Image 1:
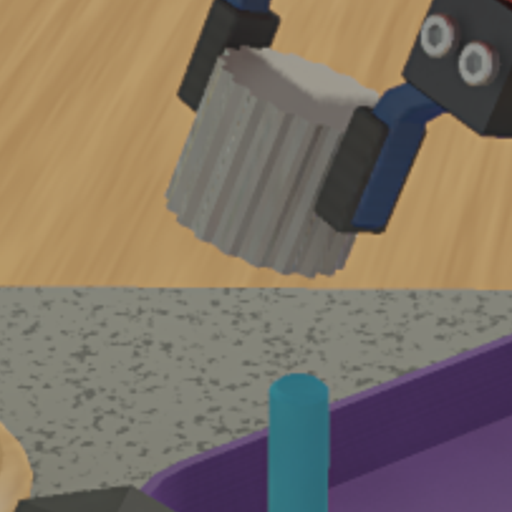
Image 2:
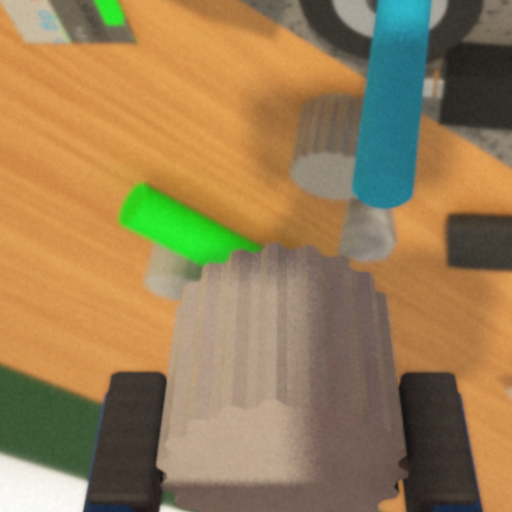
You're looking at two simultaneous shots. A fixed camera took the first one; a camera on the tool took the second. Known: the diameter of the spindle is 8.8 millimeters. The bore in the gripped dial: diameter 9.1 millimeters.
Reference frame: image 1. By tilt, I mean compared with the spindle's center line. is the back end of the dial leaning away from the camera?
yes
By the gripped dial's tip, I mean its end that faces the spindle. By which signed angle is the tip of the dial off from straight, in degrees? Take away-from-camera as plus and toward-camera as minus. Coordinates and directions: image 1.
-4.4°
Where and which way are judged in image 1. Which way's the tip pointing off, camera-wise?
Toward the camera.
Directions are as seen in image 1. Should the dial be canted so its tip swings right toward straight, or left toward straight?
Right
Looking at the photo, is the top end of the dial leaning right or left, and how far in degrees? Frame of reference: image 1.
Right, 20.2°
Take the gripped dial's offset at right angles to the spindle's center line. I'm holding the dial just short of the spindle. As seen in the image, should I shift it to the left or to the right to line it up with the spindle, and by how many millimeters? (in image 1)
To the right, 7 mm
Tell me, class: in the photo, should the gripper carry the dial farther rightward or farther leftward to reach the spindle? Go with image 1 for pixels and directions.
It should carry it farther rightward.
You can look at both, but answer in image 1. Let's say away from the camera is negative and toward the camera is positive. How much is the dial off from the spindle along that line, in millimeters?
-9 mm
